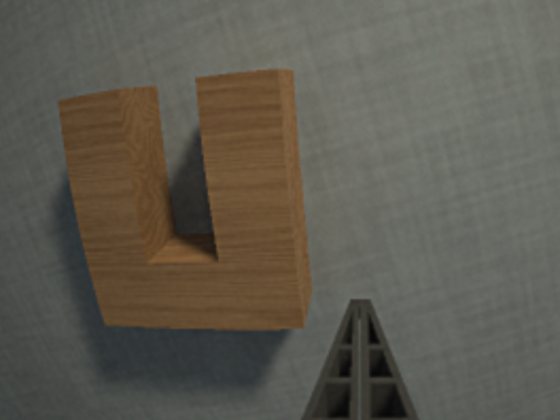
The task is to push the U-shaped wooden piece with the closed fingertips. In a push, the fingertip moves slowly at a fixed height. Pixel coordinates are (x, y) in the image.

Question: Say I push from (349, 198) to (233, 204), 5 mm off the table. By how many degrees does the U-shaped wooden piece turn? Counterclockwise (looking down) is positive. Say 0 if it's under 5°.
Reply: 0
